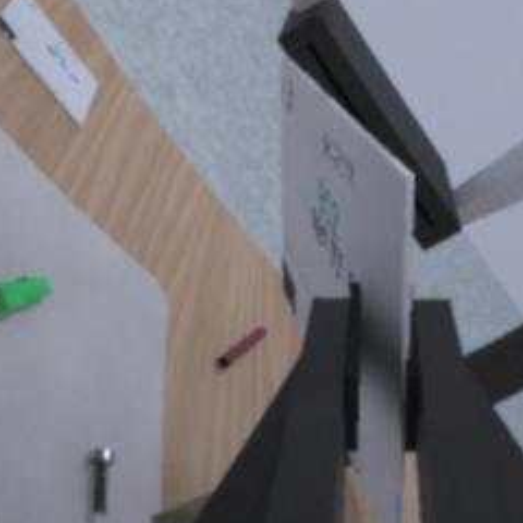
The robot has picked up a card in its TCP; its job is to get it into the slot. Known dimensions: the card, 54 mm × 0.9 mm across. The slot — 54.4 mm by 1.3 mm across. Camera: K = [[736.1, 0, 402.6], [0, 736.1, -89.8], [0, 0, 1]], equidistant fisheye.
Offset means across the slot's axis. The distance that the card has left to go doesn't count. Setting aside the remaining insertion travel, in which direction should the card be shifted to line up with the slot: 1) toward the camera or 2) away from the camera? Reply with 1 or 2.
1

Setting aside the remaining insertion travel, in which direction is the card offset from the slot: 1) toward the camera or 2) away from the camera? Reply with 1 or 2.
2

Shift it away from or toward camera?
Toward

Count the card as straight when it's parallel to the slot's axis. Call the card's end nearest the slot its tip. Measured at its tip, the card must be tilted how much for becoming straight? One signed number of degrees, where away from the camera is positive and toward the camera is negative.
-10°

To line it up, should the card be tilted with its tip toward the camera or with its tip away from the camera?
Tilt it 10° with its tip toward the camera.

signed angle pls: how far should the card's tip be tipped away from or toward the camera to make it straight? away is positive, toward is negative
-10°

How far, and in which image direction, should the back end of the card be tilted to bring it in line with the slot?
13° to the left

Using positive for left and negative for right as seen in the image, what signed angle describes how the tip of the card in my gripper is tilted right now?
13°

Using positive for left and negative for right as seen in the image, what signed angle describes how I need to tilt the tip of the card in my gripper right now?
-13°

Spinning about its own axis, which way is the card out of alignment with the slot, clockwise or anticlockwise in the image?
It's out clockwise.

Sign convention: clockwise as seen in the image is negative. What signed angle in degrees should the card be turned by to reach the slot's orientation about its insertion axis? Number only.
34

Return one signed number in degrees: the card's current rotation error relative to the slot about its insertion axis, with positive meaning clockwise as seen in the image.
34

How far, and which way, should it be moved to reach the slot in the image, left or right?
19 mm right
